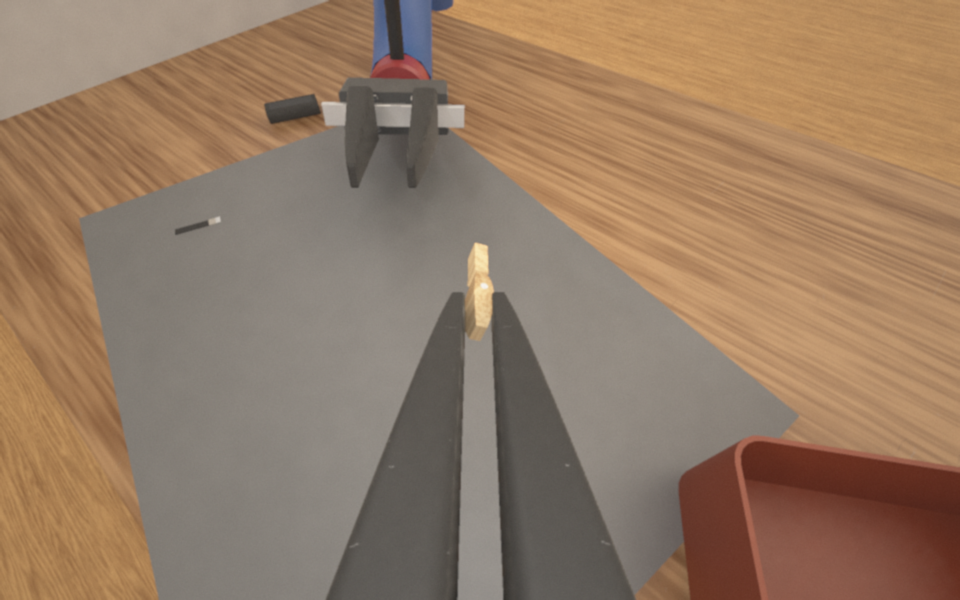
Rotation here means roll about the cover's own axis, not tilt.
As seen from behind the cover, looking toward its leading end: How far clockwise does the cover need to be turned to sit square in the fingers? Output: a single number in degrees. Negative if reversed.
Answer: -19.2
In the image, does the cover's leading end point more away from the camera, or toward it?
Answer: Away
